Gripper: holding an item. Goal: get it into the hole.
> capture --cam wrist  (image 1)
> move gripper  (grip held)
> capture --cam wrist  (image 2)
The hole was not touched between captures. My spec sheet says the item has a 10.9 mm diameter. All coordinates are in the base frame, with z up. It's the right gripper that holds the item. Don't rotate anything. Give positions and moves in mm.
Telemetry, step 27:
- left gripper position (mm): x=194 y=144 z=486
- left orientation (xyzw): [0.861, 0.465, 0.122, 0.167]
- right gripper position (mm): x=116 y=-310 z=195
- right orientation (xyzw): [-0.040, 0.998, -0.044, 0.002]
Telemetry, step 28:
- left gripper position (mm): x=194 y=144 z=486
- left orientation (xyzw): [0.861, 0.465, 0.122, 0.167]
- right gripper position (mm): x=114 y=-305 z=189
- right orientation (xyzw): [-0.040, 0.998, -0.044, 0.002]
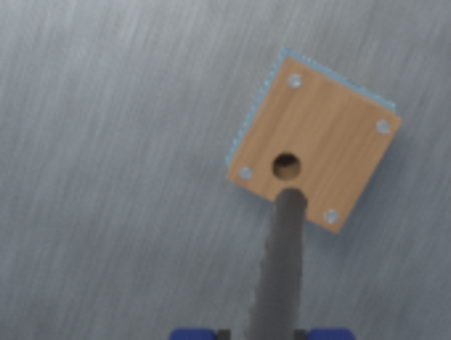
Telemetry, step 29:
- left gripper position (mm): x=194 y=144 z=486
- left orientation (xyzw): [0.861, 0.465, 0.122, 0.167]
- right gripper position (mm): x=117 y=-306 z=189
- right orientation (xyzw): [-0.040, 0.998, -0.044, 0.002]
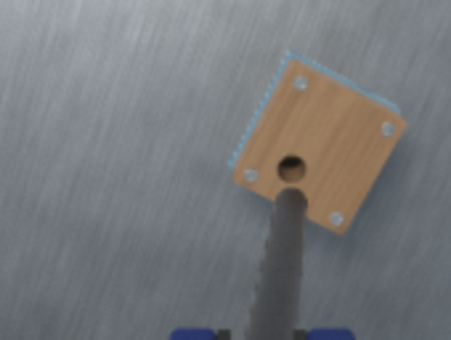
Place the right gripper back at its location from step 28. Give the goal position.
x=114 y=-305 z=189
